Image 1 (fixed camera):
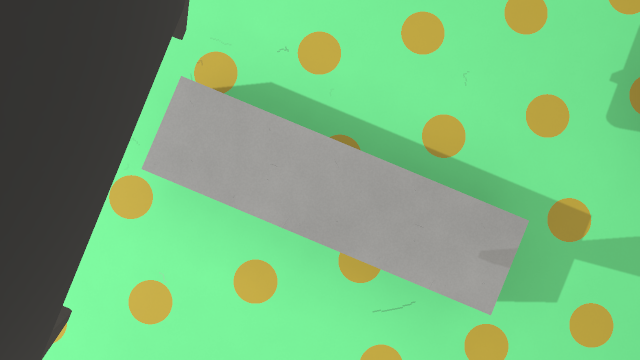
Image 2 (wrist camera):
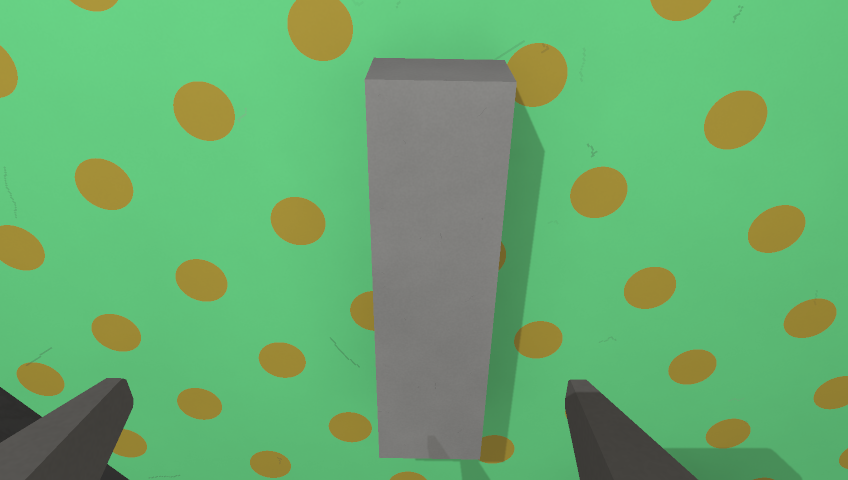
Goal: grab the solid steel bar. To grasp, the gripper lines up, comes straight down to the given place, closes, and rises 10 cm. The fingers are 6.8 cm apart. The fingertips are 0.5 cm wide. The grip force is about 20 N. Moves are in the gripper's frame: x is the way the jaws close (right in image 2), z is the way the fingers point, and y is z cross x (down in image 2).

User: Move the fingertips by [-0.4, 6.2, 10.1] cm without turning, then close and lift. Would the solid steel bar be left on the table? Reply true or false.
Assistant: true
